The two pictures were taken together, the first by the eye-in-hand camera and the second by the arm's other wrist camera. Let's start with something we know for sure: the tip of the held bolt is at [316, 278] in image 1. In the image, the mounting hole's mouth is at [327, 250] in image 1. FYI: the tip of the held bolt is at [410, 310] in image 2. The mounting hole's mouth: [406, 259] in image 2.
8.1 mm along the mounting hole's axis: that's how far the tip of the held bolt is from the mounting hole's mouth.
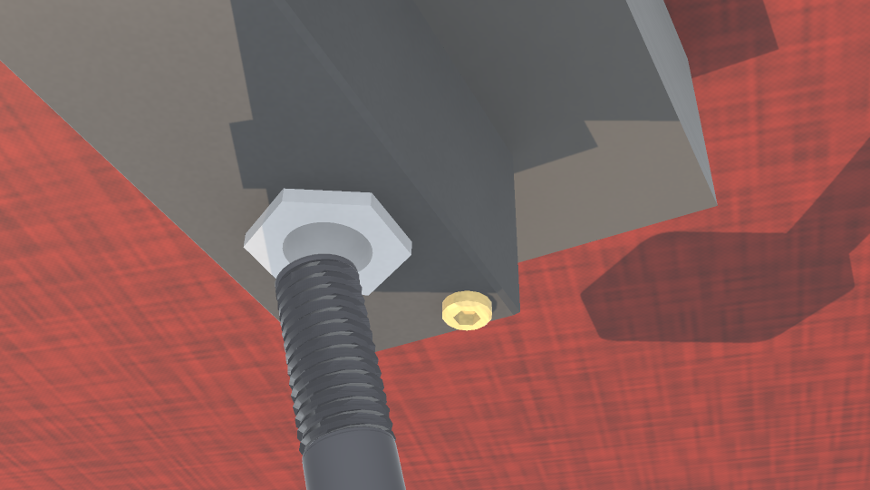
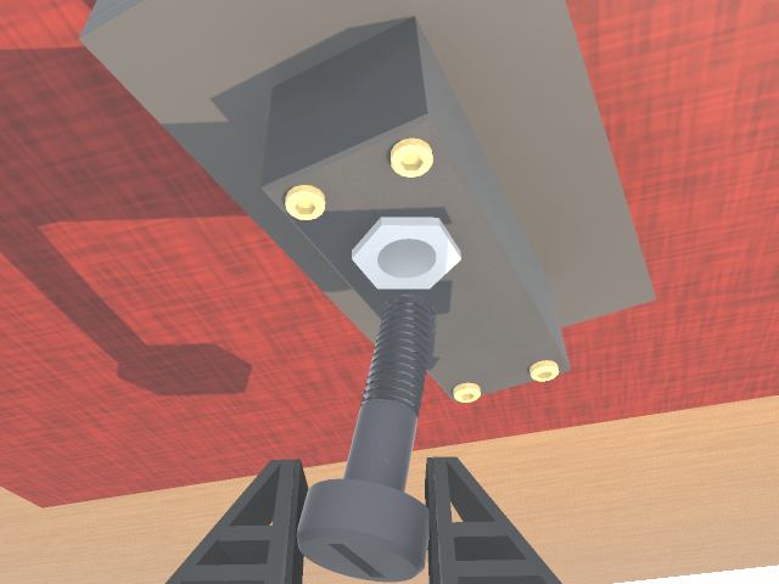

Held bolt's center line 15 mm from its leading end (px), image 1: [337, 390]
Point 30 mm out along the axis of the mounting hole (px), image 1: [306, 474]
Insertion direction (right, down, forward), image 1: [0.02, -0.78, 0.62]
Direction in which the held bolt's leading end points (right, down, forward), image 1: [-0.21, -0.77, 0.60]
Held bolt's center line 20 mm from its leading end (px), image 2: [391, 403]
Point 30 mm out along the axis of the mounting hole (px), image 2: [418, 400]
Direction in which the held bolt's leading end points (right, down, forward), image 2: [0.18, -0.76, 0.62]
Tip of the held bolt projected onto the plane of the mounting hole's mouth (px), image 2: [408, 277]
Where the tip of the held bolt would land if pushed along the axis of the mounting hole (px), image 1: [321, 223]

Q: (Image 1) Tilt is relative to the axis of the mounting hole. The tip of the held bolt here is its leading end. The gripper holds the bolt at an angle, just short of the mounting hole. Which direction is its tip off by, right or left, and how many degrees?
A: Left, 13 degrees

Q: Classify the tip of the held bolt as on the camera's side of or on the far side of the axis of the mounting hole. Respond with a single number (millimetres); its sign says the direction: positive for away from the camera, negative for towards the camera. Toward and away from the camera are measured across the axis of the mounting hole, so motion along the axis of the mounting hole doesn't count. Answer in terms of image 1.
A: -5.2

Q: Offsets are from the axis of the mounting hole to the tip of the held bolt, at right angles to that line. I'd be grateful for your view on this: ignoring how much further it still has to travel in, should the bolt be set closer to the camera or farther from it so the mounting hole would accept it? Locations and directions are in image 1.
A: farther
